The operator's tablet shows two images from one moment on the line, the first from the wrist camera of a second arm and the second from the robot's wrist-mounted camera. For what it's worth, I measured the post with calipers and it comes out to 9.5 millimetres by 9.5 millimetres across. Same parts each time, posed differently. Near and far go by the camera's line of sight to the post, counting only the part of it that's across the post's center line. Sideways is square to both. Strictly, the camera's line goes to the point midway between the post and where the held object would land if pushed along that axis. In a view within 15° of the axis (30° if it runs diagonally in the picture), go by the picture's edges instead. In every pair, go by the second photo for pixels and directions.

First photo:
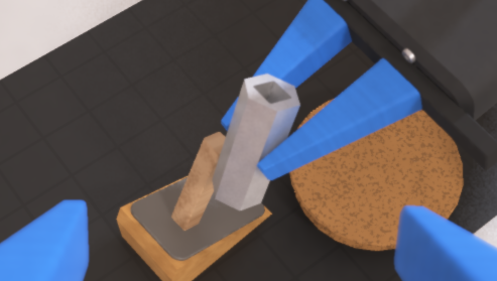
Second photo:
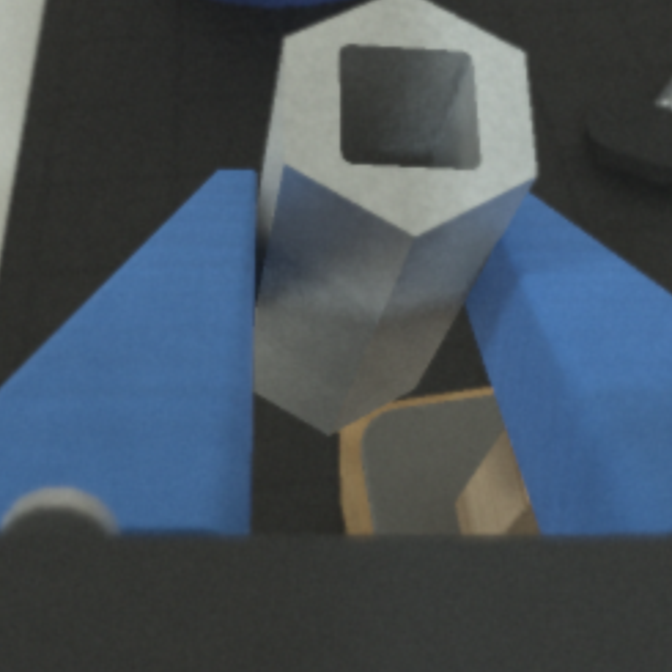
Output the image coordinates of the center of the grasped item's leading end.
[327, 339]

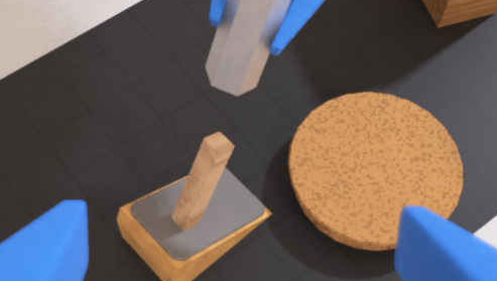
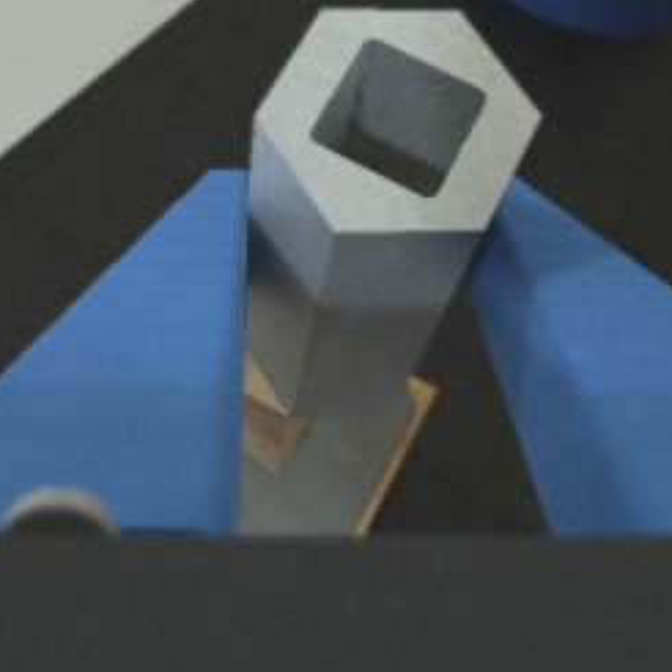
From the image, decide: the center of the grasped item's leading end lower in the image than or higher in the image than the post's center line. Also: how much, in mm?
lower, 3.2 mm
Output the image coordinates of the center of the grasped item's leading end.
[336, 334]

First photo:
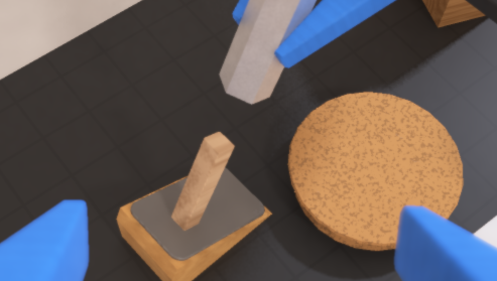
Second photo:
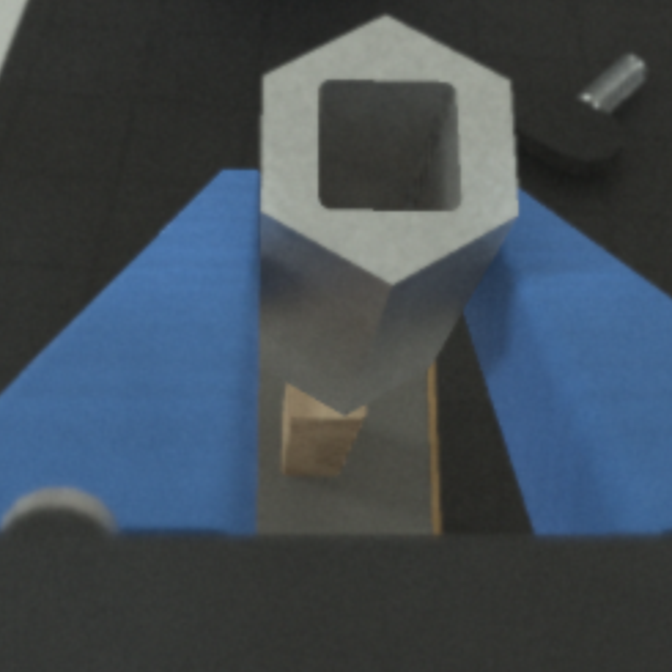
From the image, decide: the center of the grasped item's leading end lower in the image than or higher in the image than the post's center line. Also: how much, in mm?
0.0 mm
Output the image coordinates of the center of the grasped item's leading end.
[343, 319]

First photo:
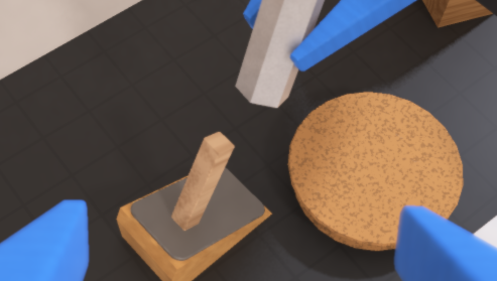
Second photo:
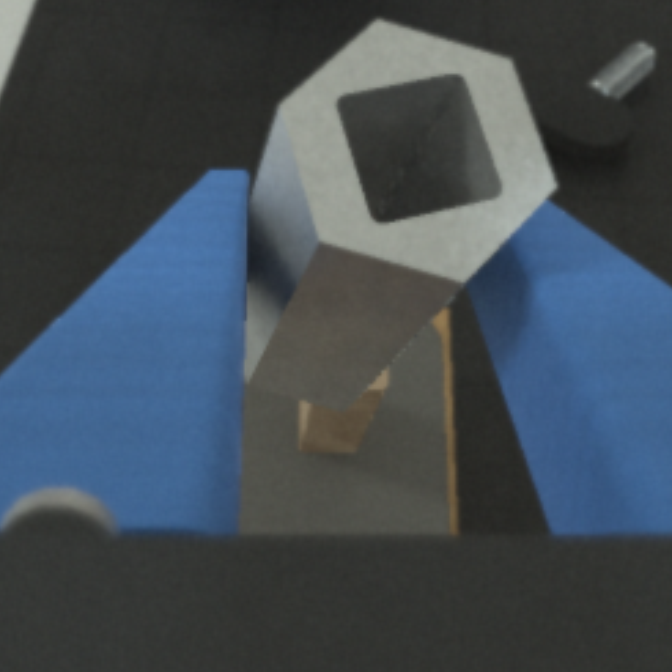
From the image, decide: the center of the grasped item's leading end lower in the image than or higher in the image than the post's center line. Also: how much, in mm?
lower, 3.8 mm
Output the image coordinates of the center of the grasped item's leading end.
[316, 318]

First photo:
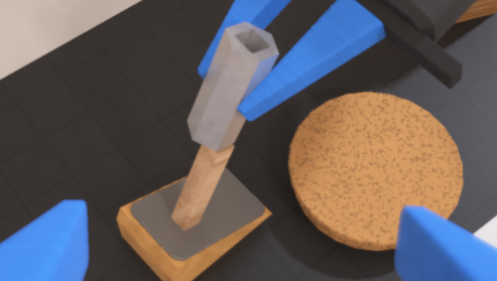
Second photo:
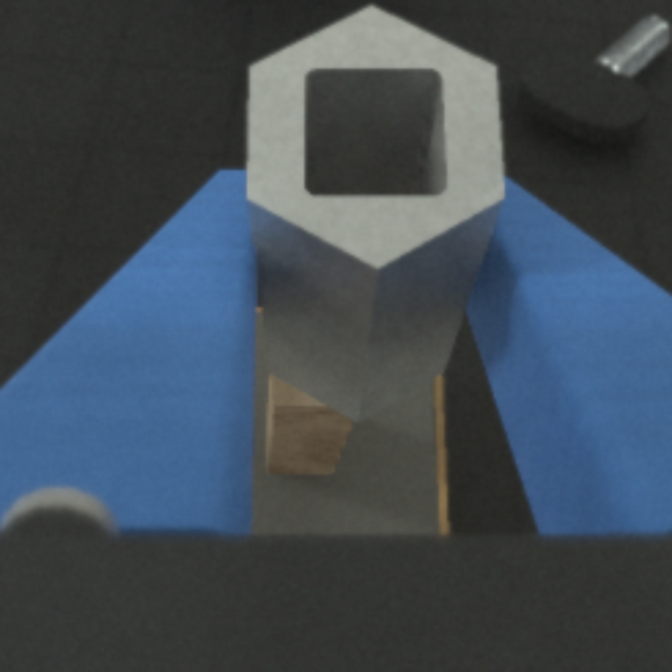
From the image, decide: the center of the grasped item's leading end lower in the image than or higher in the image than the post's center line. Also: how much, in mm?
higher, 2.9 mm
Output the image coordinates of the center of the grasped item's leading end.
[356, 326]

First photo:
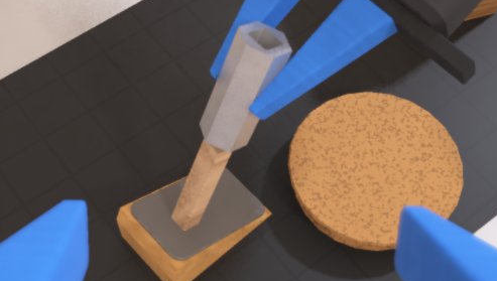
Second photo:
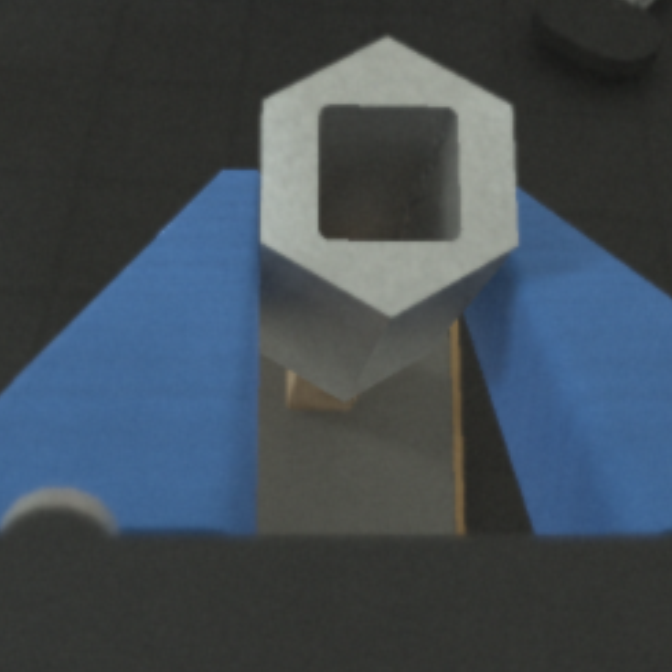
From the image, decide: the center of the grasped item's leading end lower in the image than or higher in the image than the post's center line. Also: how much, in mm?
0.0 mm
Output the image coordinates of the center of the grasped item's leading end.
[343, 304]
